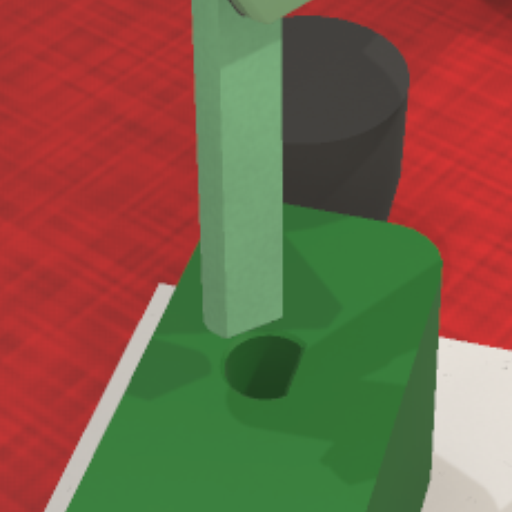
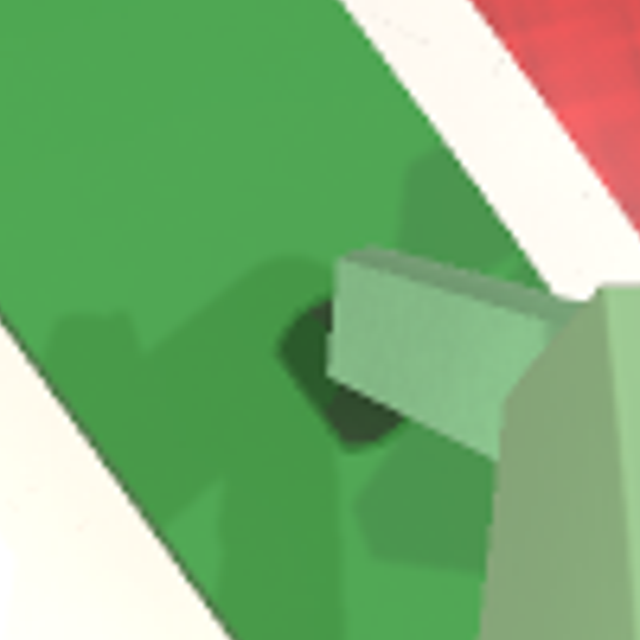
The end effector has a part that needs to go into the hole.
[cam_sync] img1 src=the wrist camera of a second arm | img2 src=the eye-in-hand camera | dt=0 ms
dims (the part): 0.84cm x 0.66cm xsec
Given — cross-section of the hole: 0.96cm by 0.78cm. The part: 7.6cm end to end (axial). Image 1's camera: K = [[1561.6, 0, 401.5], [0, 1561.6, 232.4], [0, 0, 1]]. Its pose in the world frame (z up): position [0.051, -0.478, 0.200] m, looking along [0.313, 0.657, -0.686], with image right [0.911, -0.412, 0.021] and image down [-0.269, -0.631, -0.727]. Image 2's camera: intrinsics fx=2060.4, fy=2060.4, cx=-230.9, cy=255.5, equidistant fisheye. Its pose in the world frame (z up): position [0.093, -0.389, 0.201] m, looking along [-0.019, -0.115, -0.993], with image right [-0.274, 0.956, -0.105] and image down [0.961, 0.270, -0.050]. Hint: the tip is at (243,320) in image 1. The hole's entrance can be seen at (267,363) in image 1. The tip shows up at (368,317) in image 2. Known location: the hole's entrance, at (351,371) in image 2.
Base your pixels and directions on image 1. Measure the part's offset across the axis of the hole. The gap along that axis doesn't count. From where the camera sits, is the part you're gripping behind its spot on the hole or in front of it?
In front
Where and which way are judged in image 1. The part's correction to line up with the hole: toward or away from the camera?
Away
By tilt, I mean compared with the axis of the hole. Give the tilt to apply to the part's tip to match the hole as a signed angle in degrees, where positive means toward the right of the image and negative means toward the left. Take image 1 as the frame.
+2°
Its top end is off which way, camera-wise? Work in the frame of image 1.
Away from the camera.
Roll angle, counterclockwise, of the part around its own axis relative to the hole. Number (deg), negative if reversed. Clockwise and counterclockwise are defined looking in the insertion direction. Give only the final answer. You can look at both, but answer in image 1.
-40
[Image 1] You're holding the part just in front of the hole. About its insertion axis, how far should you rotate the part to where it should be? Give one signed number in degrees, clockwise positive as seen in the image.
-40°
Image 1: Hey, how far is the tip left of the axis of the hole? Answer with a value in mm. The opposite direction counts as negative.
2
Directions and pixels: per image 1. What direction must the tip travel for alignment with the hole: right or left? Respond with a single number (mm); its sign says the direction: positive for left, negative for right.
-2
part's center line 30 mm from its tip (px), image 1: (238,65)
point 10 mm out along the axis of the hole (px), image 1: (263,301)
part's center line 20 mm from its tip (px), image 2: (492,364)
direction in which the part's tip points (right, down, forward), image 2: [-0.03, -0.09, 1.00]
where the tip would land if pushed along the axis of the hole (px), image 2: (340,320)
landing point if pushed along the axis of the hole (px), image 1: (247,381)
